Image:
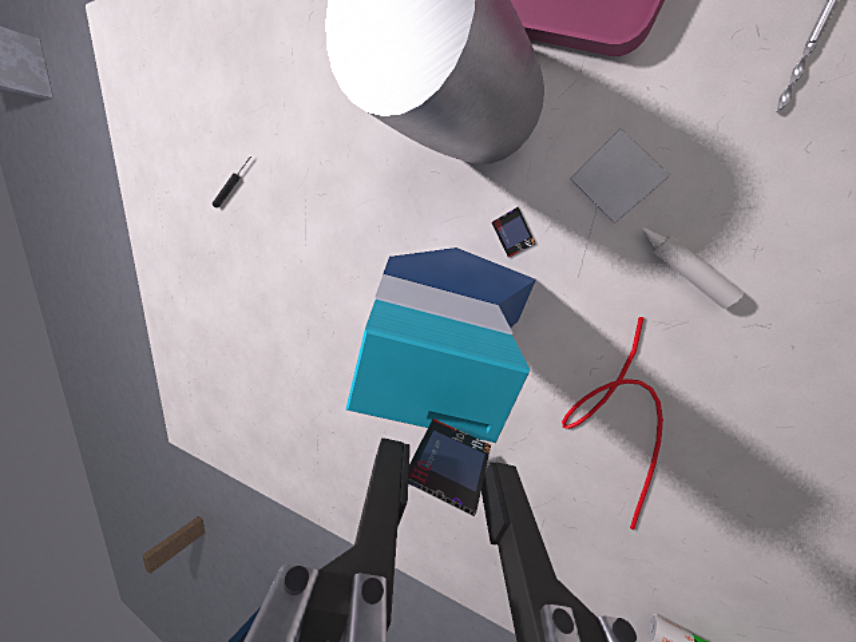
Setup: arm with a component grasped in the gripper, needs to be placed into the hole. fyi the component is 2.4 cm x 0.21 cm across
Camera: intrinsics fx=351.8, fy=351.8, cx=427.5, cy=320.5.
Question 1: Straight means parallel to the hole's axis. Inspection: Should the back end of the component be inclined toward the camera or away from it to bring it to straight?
The back end should be inclined 8° away from the camera.
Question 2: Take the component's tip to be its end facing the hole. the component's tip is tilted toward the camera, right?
no
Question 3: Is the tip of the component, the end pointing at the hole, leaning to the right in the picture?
Yes
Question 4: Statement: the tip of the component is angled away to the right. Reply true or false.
true
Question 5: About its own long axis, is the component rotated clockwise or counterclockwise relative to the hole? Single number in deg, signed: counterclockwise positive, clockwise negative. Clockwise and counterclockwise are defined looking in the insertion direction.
0
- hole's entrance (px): [458, 421]
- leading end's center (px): [460, 433]
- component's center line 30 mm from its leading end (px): [439, 491]
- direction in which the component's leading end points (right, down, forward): [0.30, -0.31, 0.90]
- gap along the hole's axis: 6 mm
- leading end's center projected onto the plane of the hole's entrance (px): [459, 423]
